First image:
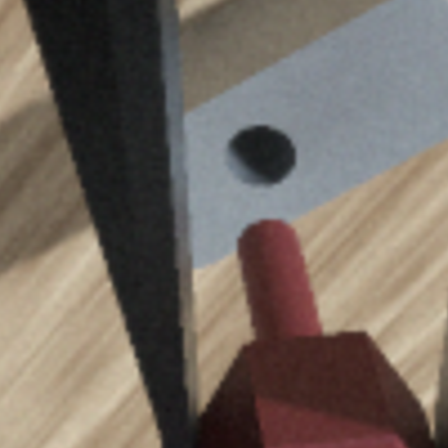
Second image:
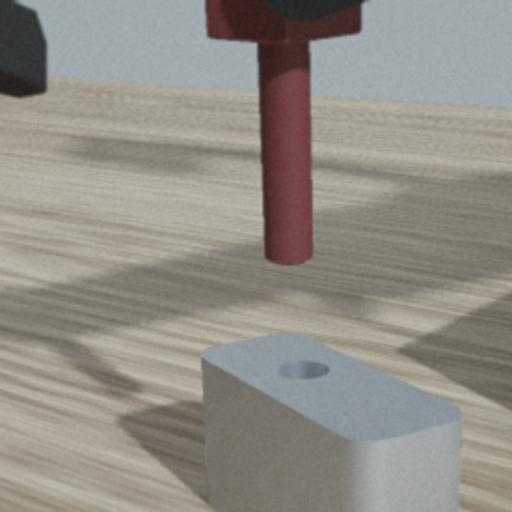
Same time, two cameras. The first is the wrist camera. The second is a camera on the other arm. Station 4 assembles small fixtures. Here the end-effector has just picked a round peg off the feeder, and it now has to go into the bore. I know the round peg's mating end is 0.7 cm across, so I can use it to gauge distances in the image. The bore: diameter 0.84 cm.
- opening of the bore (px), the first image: [260, 156]
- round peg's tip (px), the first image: [267, 244]
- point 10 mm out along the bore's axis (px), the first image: [260, 198]
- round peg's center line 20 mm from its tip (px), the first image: [291, 347]
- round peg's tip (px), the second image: [288, 257]
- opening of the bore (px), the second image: [301, 369]
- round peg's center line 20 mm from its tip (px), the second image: [285, 116]
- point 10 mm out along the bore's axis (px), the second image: [300, 305]
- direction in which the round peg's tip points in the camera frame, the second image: [0.03, 0.87, 0.50]
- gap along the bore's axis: 17.4 mm
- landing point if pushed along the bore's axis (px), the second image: [291, 371]
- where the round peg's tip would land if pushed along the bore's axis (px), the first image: [267, 168]

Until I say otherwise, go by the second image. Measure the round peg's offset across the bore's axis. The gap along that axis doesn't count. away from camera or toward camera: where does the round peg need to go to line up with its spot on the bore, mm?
away from camera, 0.8 mm

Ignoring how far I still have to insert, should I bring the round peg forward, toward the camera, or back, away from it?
I should bring it back.

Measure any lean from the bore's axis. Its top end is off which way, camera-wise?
Toward the camera.

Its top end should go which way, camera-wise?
Away from the camera.

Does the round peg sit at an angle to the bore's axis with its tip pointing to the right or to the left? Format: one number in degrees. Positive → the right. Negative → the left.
0.4

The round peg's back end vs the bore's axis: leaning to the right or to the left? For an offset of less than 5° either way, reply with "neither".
neither

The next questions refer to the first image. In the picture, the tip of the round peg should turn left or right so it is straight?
right
